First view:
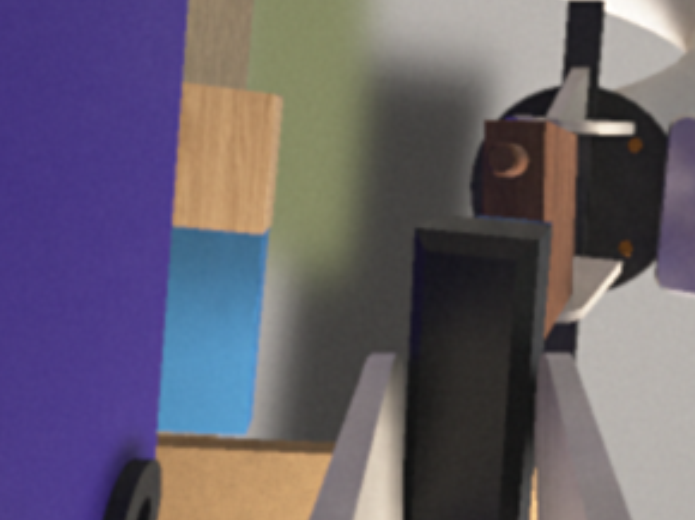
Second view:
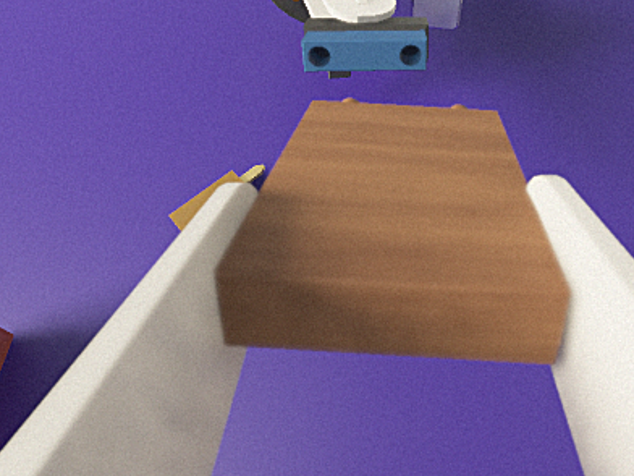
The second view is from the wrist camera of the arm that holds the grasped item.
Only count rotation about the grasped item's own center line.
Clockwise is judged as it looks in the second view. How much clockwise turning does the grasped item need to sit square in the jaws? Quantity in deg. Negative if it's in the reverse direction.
-3
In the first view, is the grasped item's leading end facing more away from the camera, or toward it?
toward
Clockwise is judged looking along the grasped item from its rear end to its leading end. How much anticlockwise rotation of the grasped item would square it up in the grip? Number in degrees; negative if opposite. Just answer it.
+3
